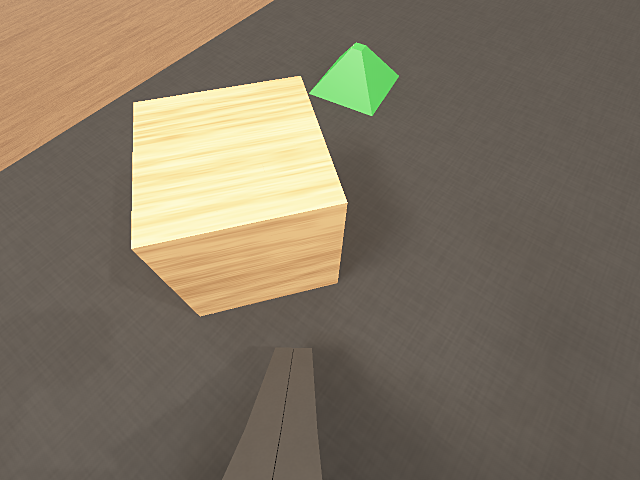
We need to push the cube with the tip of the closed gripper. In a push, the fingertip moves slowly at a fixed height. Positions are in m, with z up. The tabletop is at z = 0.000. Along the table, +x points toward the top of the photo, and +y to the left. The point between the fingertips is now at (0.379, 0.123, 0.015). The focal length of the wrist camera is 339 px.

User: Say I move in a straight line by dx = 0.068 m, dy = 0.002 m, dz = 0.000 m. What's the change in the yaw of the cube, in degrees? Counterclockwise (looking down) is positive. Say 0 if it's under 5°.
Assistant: 31

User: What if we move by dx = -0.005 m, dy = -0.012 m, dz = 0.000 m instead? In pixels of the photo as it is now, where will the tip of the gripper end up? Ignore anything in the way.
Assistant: (326, 373)

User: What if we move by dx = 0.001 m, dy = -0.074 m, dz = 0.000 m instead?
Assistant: (488, 354)
